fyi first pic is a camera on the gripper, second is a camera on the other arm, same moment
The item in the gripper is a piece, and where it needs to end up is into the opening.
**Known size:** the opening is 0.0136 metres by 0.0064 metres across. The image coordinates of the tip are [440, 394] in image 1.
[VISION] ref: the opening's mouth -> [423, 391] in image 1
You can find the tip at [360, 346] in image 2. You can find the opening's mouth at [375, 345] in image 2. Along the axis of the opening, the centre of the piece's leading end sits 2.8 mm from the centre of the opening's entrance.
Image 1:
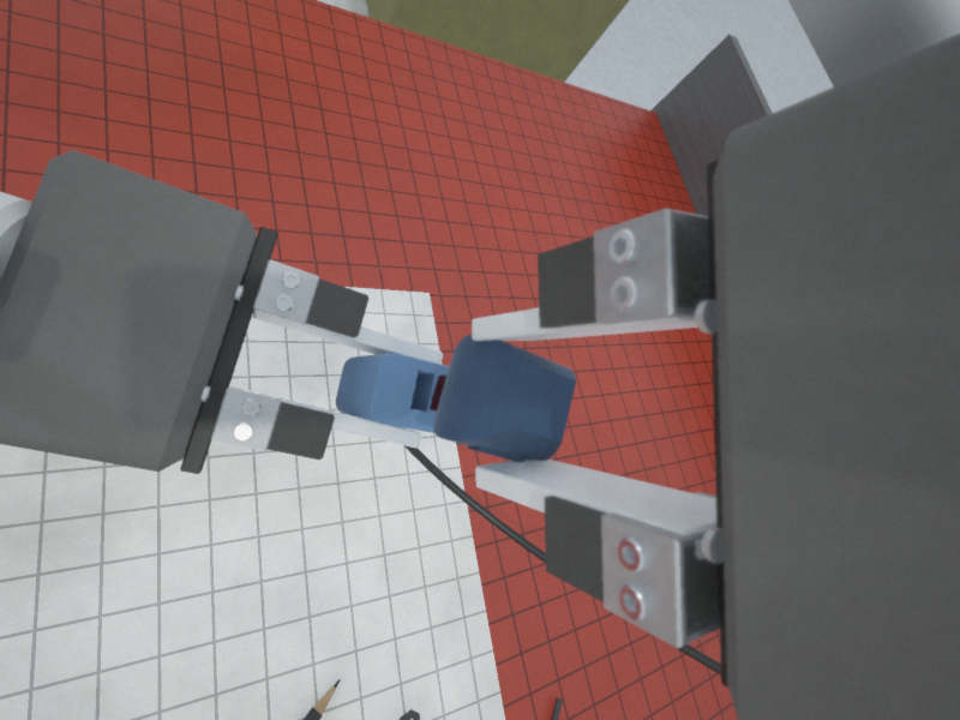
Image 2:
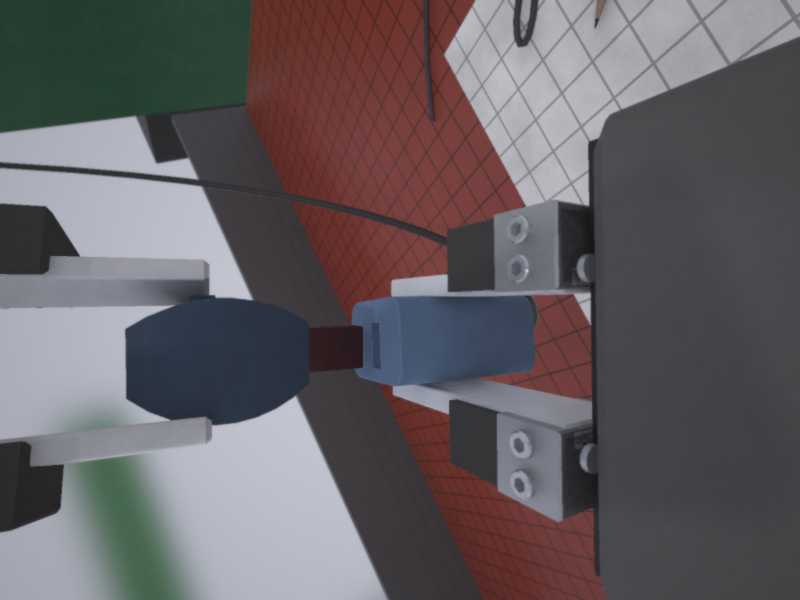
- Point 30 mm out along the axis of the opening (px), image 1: [463, 394]
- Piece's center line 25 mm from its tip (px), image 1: [475, 397]
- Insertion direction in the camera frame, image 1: [-0.50, 0.02, 0.86]
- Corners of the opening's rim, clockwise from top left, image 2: [370, 322], [378, 322], [380, 368], [372, 367]
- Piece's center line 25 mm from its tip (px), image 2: [277, 350]
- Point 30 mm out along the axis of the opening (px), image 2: [272, 351]
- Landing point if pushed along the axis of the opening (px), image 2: [368, 345]
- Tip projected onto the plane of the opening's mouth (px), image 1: [436, 393]
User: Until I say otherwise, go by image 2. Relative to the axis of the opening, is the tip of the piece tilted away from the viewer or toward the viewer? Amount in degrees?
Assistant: 1° toward
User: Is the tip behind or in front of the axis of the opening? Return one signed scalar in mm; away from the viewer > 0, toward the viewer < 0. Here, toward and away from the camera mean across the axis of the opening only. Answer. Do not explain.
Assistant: 5.5
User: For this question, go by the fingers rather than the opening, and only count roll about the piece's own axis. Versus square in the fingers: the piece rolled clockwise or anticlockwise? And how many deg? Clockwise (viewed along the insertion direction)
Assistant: 19° clockwise
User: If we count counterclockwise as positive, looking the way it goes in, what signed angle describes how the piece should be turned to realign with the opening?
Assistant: 5°
